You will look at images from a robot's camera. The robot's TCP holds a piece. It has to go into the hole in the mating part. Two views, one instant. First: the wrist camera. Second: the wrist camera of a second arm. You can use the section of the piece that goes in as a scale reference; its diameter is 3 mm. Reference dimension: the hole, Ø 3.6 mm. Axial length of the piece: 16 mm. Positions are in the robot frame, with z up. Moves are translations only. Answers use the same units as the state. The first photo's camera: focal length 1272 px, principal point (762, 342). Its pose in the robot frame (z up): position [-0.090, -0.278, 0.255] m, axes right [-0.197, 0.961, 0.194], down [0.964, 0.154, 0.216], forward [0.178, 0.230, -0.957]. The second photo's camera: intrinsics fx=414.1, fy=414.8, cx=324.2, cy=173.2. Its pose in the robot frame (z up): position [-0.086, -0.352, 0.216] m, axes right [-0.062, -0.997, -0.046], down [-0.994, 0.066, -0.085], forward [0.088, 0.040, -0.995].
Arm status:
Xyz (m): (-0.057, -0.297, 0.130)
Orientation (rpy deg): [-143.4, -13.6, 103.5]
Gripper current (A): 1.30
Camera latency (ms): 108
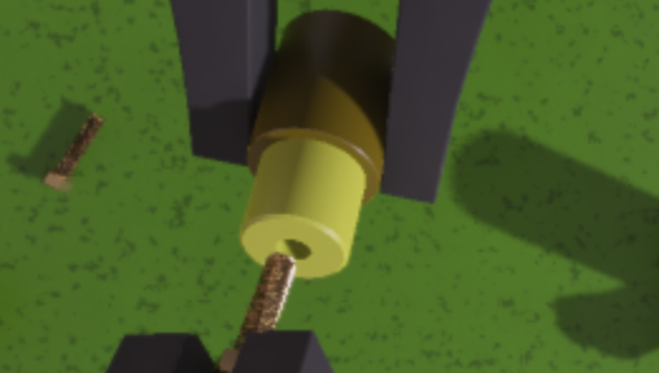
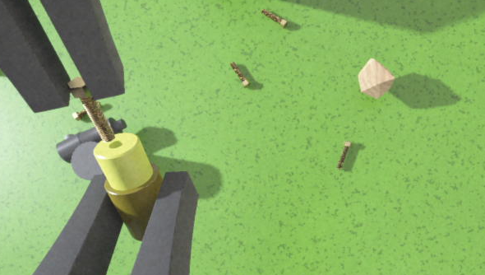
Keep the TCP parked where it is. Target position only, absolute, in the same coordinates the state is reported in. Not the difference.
(-0.057, -0.297, 0.130)
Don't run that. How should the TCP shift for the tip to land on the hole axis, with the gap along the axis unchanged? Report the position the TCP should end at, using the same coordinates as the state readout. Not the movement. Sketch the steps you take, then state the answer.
Now at (-0.057, -0.297, 0.130)
Move by (0.002, 0.000, -0.002)
x: -0.057 + 0.002 = -0.055
y: -0.297 + 0.000 = -0.297
z: 0.130 - 0.002 = 0.128
Answer: (-0.055, -0.297, 0.128)
